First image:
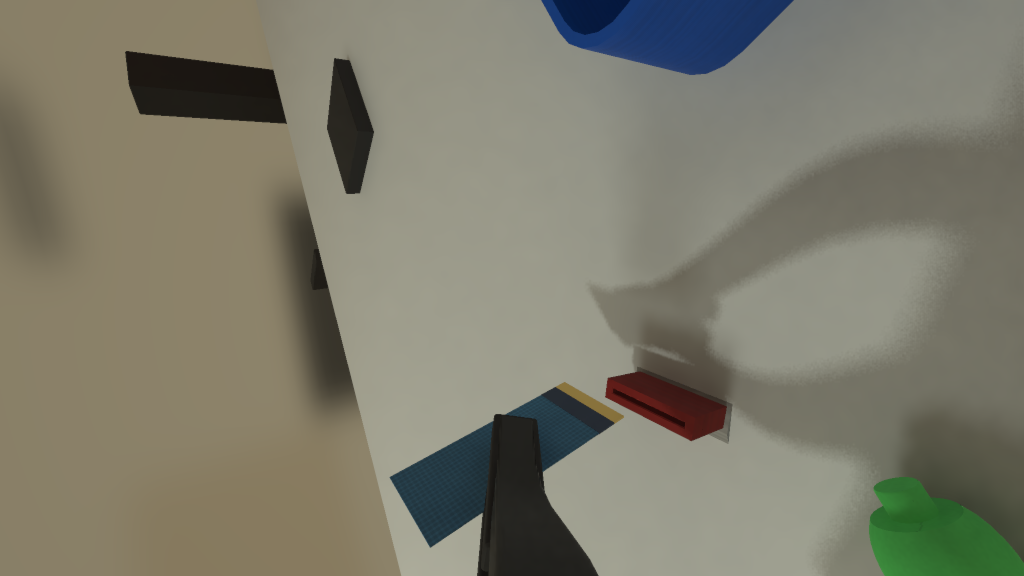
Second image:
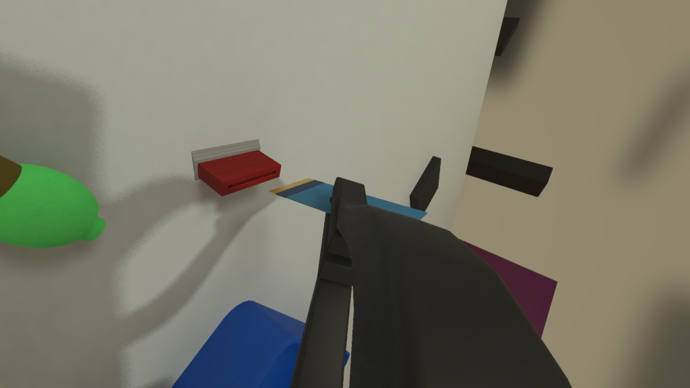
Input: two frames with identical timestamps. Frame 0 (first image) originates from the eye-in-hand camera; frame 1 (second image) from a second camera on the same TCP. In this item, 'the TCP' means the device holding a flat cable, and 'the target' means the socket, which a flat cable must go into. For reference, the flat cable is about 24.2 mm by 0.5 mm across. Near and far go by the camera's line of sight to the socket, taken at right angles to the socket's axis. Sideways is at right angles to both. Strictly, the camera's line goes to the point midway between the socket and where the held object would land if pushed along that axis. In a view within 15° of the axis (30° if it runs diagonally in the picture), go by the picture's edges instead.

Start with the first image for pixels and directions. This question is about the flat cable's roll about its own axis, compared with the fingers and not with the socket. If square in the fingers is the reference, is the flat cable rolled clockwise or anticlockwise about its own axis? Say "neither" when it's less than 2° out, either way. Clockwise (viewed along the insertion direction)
Anticlockwise
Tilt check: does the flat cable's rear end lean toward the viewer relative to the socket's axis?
No
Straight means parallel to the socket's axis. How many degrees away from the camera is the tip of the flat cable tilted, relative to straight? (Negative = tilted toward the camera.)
-9°
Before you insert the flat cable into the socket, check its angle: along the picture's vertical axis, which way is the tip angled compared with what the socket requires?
Up
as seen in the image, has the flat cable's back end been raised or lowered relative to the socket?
it's been lowered.
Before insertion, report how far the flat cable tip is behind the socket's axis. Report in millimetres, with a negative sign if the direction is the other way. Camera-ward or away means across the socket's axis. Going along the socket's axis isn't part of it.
9
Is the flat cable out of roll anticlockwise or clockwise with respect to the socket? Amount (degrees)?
Clockwise, 2°
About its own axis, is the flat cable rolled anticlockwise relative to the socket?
No
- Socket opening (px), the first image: (645, 406)
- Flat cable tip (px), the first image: (592, 398)
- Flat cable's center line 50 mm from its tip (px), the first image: (443, 487)
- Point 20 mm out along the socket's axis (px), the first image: (598, 419)
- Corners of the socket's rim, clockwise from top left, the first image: (612, 388), (684, 422), (683, 427), (612, 392)
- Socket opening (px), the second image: (254, 179)
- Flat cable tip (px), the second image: (290, 184)
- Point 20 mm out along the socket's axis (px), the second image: (286, 202)
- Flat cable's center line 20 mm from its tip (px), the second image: (325, 195)
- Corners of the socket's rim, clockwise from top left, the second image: (228, 186), (276, 170), (276, 173), (228, 189)
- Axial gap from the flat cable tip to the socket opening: 11 mm
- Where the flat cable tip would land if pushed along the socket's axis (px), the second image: (273, 173)
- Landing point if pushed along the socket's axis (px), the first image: (616, 392)
